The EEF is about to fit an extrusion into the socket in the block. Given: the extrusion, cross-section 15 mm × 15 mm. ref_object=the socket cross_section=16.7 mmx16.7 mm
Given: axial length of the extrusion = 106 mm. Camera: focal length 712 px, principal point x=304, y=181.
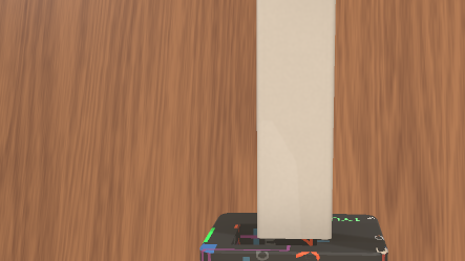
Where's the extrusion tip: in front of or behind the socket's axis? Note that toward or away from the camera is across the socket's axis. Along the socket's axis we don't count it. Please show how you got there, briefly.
Tip at x=295, y=229, socket at x=276, y=234
Gap along the axis ≈ 0.1 mm
Pushed straight in, it lands at x=295, y=230
Its miss has a component of 4.0 px away from the viewer
Scale that way ≈ 1.22 px/mm
Offset = 4.0 / 1.22 = 3.3 mm
So: Behind
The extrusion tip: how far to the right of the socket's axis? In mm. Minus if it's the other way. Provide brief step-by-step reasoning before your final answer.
Tip at x=295, y=229, socket at x=276, y=234
Gap along the axis ≈ 0.1 mm
Pushed straight in, it lands at x=295, y=230
Its miss has a component of 19.1 px to the right
Scale that way ≈ 4.81 px/mm
Offset = 19.1 / 4.81 = 4.0 mm
So: 4.0
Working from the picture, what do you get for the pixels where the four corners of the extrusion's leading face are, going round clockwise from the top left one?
x=262, y=220, x=330, y=221, x=331, y=239, x=256, y=238
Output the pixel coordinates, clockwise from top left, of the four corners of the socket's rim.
x=240, y=223, x=317, y=224, x=316, y=245, x=230, y=244
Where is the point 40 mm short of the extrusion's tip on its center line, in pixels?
x=296, y=35
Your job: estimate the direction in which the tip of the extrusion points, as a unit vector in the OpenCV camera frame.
[-0.01, 0.98, 0.18]
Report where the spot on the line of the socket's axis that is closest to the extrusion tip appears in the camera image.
x=276, y=233
